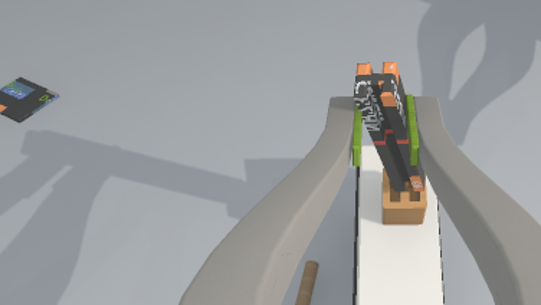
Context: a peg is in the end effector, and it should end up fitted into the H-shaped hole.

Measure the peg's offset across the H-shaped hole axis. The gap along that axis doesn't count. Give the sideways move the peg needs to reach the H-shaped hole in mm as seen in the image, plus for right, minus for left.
-1.6 mm
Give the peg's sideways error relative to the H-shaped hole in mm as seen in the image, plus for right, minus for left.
+1.6 mm
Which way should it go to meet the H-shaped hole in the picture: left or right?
Left
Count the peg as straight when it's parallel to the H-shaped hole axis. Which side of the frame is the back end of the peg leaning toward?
Left
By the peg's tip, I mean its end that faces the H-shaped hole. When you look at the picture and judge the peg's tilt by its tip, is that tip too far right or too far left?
The tip is too far right.
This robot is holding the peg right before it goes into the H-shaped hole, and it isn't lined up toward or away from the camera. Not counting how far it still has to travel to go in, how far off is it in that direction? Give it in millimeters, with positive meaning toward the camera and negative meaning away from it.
-1.5 mm
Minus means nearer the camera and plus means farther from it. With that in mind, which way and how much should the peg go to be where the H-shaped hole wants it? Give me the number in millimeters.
-1.5 mm
